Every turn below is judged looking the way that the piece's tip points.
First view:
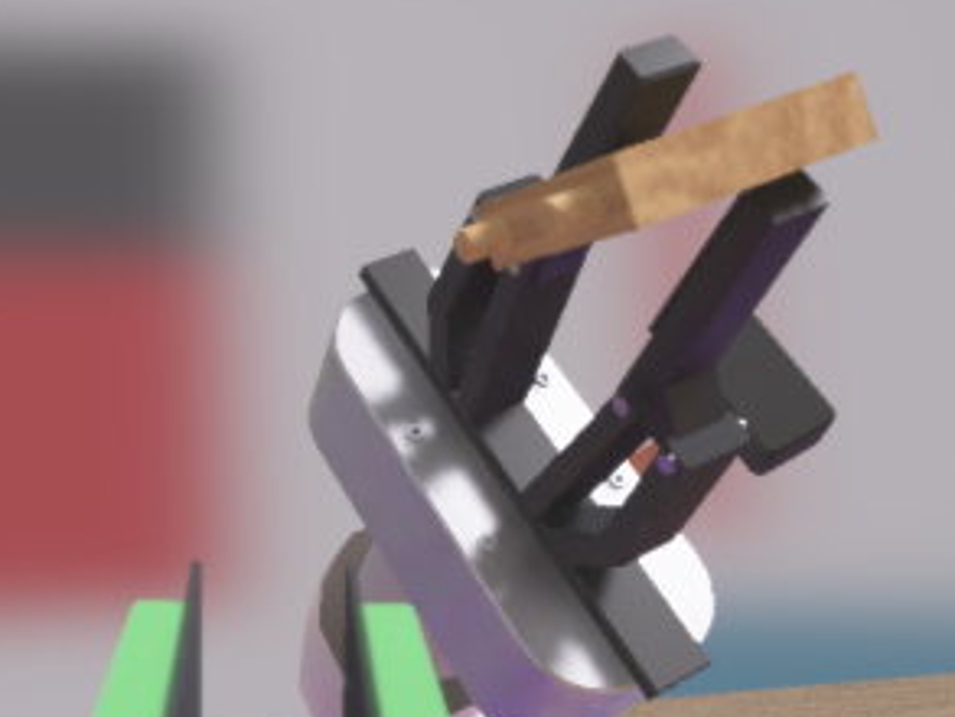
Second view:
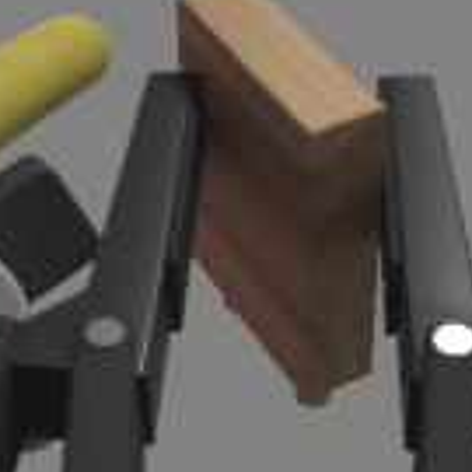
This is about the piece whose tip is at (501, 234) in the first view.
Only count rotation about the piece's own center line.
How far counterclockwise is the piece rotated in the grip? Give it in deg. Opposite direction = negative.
30.8

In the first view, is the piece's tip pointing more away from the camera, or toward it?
Toward

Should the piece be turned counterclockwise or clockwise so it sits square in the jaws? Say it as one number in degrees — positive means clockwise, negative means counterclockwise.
30.8

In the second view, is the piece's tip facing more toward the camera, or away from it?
Away
